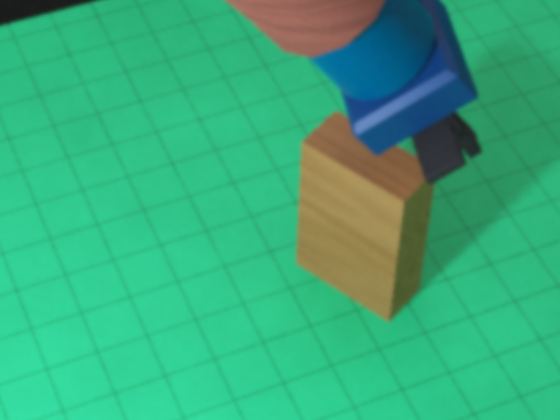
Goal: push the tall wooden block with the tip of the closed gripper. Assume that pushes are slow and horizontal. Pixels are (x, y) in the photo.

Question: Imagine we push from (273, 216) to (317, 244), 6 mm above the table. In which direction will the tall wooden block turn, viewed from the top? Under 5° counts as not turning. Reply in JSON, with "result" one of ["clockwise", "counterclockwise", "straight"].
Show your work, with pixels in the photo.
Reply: In the photo, it goes mostly right.
The center of mass is at (362, 218). Projected to the push's height, it's at (357, 269).
The push's line passes through the center of mass.
Pushing right, through the center of mass, slides it with almost no turn.
Answer: {"result": "straight"}
